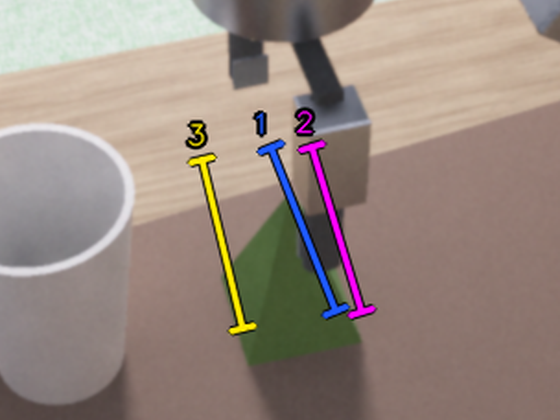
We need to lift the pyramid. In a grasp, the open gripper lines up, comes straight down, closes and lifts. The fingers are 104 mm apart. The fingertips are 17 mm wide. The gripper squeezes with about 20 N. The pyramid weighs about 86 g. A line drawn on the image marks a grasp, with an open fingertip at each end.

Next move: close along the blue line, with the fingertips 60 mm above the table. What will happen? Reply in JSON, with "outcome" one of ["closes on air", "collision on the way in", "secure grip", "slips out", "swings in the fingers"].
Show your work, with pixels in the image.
Open fingertips: (270, 147) and (335, 310)
Way in: clear.
The fingers overlap it by 23 mm from their tips.
Width at the pads: 17 mm
Once gripped, the pads press on it about 20° from head-on.
Weight: about 86 g
Center of mass: (290, 281), 3 mm horizontally from the middle of where it's gripped
The pads can hold that.
Answer: {"outcome": "secure grip"}
